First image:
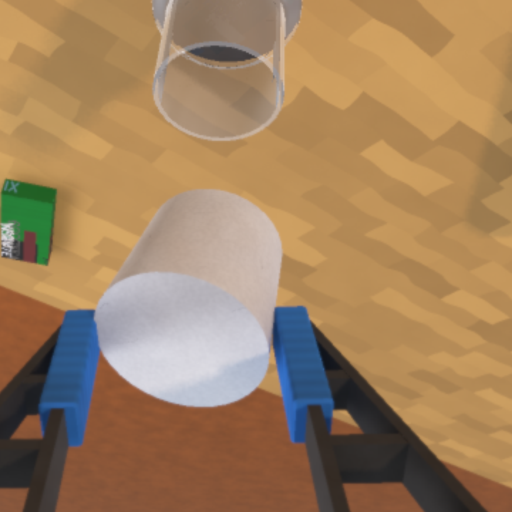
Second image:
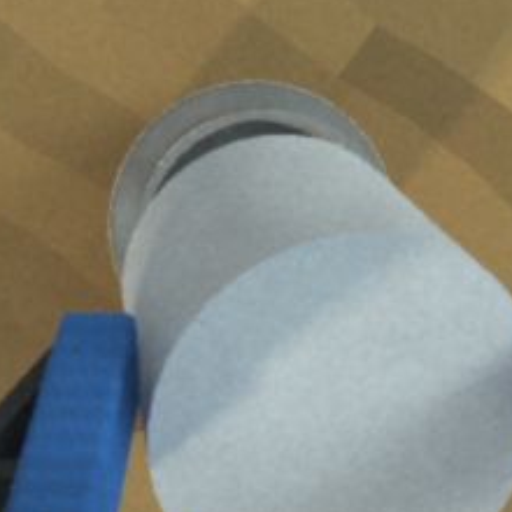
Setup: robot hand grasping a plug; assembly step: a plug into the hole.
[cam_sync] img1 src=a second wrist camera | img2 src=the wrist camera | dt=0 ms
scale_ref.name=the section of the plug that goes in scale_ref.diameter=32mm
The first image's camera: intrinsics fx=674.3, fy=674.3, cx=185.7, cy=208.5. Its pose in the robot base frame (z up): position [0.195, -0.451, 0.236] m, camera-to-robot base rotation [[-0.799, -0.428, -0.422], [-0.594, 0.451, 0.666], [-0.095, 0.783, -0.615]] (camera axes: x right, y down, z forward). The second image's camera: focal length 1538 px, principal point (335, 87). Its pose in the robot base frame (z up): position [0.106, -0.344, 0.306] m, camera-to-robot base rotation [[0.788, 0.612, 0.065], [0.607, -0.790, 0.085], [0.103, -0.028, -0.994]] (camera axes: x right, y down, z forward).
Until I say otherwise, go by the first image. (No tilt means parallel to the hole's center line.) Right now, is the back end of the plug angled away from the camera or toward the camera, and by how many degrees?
Toward the camera, 17 degrees

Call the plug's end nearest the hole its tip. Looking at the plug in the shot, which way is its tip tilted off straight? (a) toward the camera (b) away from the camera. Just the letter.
b

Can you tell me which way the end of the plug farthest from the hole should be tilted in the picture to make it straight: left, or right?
Right

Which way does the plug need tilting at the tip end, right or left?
Left

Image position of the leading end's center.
(214, 246)

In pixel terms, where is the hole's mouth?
(217, 94)

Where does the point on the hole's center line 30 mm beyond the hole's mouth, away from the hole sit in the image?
(209, 178)

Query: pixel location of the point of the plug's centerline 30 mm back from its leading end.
(180, 339)

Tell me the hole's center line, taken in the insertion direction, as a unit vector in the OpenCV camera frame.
[0.09, -0.78, 0.62]

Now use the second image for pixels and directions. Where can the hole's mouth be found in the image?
(267, 241)

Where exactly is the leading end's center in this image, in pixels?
(271, 276)

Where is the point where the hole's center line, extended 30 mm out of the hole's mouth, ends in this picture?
(283, 260)

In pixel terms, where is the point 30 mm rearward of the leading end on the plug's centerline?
(348, 417)

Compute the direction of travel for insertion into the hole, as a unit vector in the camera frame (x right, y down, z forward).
[-0.10, 0.03, 0.99]

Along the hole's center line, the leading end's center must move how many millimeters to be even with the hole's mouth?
50 mm

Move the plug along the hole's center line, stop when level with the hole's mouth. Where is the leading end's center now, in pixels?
(248, 241)

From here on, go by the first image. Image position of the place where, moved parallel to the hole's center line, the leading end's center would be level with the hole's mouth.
(227, 95)
